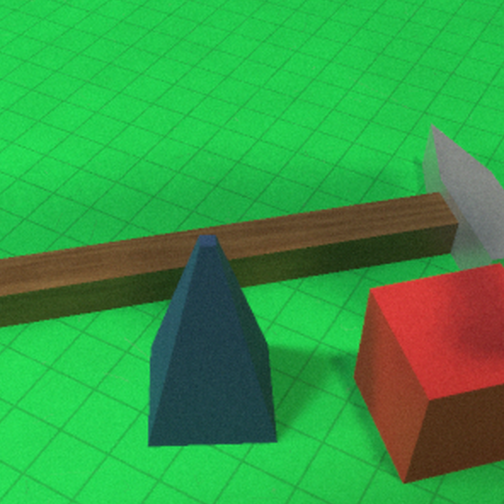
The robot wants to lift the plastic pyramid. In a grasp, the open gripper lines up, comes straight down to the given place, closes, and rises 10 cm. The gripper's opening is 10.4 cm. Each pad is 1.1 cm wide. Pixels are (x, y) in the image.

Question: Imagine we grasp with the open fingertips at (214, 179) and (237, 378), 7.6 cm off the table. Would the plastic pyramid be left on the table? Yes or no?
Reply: No
